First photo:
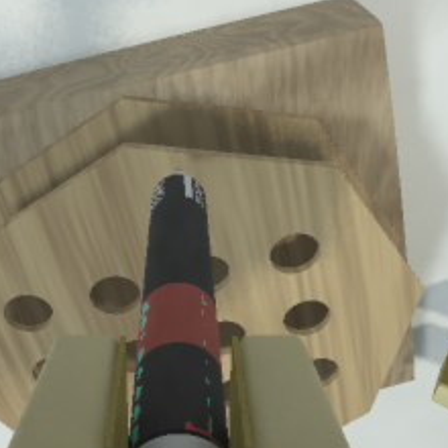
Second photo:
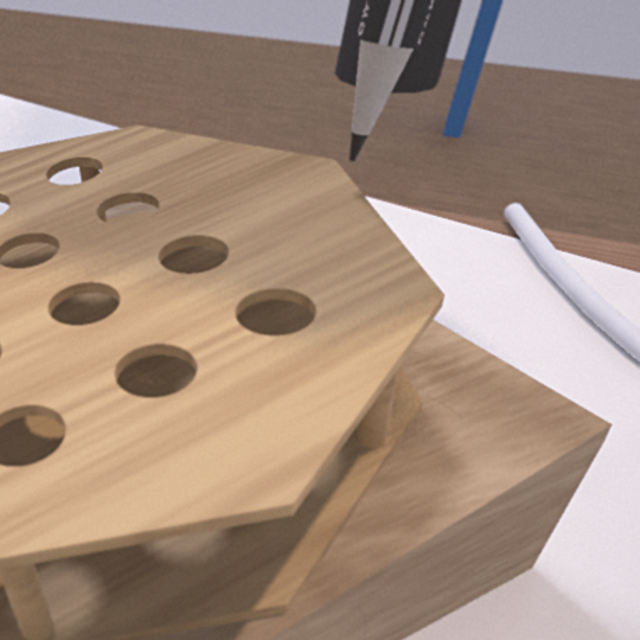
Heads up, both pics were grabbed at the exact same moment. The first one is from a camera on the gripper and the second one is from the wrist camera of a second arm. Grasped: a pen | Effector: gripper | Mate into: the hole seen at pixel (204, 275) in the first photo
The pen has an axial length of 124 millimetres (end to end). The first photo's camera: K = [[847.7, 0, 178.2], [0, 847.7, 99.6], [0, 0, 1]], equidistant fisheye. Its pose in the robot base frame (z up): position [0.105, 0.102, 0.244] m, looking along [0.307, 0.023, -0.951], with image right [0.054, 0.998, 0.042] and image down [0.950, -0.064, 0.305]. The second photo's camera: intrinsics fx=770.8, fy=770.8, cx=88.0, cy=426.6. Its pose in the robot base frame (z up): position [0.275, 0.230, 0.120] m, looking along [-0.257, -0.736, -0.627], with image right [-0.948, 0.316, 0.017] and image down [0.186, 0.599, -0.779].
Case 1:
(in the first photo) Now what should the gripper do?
Tilt the pen's rear end 2° right and 17° away from the camera, pivoting on its leading end. Shift the pen 2.1 mm right and 36.8 mm away from the camera. Then push it straight in.
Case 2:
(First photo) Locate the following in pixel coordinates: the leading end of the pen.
(178, 170)
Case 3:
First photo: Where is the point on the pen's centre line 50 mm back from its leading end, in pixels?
(178, 253)
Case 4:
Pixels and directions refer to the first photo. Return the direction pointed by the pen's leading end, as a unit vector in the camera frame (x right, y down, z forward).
[0.00, -0.20, 0.98]
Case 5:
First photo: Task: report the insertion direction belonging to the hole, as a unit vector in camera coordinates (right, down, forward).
[-0.08, -0.47, 0.88]
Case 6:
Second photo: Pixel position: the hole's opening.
(193, 253)
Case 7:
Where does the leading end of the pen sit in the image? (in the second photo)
(352, 160)
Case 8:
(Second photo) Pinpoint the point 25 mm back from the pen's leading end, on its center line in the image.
(395, 16)
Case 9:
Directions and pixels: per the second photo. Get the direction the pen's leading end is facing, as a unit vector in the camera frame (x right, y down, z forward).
[-0.11, 0.82, 0.57]
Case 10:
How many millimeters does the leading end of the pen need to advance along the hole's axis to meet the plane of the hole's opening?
5.6 mm
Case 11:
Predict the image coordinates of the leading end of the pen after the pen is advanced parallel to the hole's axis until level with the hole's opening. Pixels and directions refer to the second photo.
(349, 187)
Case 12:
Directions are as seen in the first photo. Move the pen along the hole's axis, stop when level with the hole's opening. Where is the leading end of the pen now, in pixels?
(176, 157)
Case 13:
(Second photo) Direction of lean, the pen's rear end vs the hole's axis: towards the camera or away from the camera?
Away
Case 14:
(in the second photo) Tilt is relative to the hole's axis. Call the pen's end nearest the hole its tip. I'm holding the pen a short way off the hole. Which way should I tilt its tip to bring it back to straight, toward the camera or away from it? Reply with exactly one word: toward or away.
away
